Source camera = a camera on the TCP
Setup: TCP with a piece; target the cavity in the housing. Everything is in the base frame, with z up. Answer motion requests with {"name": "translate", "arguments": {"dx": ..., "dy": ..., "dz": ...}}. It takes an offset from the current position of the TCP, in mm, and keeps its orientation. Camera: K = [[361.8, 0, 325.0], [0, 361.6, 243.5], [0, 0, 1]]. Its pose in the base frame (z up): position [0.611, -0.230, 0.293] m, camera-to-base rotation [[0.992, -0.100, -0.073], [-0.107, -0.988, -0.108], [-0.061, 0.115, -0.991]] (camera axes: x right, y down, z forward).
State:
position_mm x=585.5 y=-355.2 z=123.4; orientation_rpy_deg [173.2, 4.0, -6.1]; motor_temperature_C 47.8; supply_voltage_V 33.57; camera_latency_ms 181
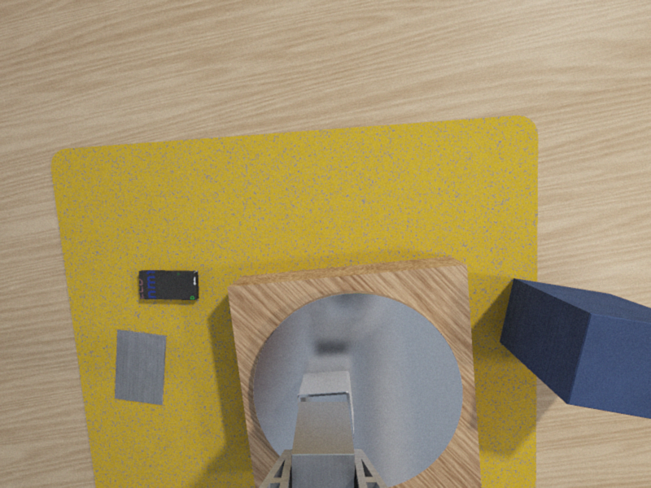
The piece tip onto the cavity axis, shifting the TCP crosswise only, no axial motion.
{"name": "translate", "arguments": {"dx": -0.7, "dy": -7.6, "dz": 0.0}}
